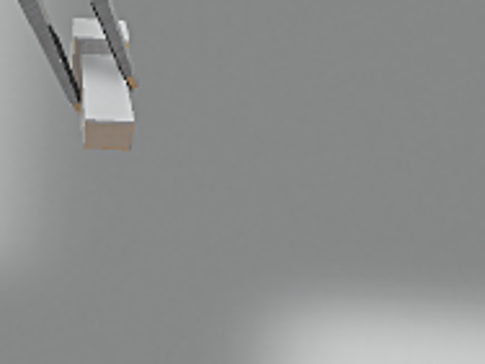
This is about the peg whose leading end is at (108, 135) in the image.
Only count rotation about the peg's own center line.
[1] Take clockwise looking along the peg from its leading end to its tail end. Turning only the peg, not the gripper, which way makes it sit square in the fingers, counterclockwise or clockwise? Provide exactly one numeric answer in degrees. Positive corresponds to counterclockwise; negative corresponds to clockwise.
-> 31
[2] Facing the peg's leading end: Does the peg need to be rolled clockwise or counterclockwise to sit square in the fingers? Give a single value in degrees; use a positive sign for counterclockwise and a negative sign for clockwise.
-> 31
